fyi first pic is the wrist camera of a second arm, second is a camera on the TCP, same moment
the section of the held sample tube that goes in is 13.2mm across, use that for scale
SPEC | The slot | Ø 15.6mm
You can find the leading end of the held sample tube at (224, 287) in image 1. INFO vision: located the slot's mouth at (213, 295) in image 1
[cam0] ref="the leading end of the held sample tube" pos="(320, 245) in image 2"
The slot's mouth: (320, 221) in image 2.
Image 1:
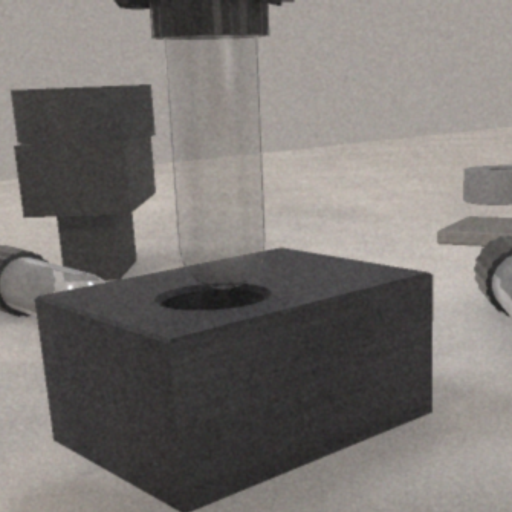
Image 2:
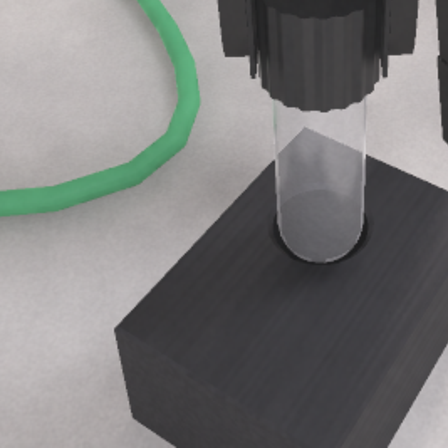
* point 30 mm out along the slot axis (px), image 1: (198, 82)
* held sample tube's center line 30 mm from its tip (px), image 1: (213, 80)
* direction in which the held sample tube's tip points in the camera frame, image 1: [0.03, 0.95, 0.31]
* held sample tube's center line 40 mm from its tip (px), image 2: (318, 46)
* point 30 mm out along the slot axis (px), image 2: (321, 80)
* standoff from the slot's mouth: 0.1 mm
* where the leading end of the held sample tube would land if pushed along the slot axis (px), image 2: (320, 246)
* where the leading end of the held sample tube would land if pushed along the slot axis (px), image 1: (224, 288)
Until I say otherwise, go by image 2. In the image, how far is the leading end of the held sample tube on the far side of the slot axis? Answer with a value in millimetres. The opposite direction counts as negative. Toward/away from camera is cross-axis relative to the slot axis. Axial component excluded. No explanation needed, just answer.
-5.0
